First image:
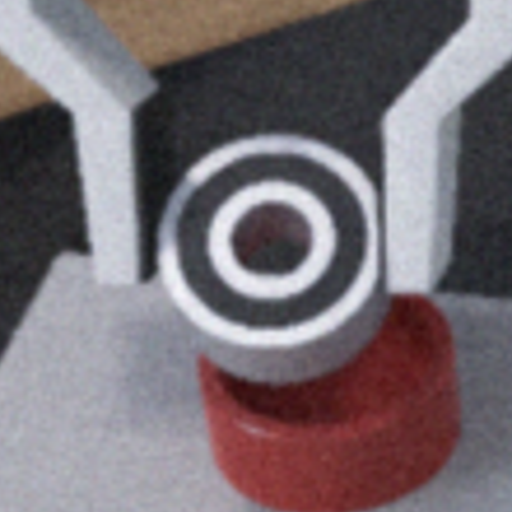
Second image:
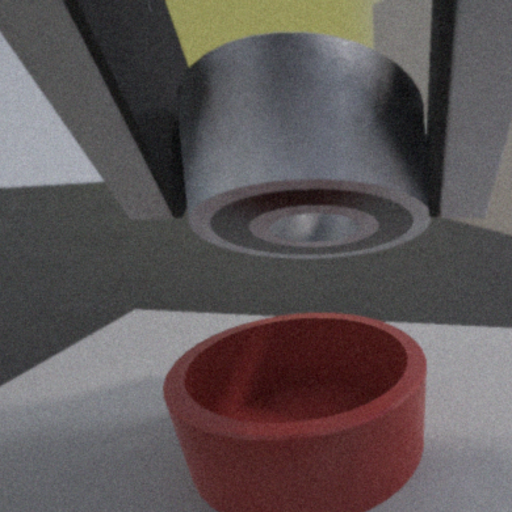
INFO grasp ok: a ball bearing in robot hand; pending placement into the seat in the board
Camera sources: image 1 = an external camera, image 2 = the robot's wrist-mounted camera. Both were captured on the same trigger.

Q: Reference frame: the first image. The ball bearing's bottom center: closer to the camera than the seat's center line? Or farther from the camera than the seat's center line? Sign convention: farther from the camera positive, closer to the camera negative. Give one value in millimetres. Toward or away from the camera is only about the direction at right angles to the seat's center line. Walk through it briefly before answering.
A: The first image: bottom at [283, 278], seat at [325, 352]
The second image: bottom at [315, 229], seat at [300, 359]
Let g be the gap along the axis, d the offset away from the first image's camera, and s the offset to the right in the first image
s ≈ -4.5 mm
In the first image it looks 11.3 mm out along the axis: 0.76 g + 0.65 d = 11.3
In the second image it looks 17.6 mm out along the axis: 0.89 g - 0.45 d = 17.6
Solving: g = 18.0 mm, d = -3.6 mm
So: -3.6
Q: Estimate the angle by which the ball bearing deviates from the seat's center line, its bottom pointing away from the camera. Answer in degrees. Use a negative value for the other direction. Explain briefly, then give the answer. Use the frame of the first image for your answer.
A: If it were straight, the ball bearing would be seen about 51° from end-on
It's seen about 23° from end-on
Its top leans 51 - 23 = 28° closer to the camera, so its bottom points farther from the camera
So: 28
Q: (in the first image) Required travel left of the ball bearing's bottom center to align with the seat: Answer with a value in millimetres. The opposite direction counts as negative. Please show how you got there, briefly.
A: Bottom at [283, 278], seat at [325, 352]
Gap along the axis ≈ 18.0 mm
Pushed straight in, it lands at [297, 372]
Its miss has a component of 30.5 px left
Scale that way ≈ 6.76 px/mm
Offset = 30.5 / 6.76 = 4.5 mm
So: -4.5
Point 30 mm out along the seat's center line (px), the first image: [302, 193]
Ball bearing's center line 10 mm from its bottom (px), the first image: [275, 252]
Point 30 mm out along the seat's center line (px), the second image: [267, 128]
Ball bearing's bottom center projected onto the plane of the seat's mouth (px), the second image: [327, 345]
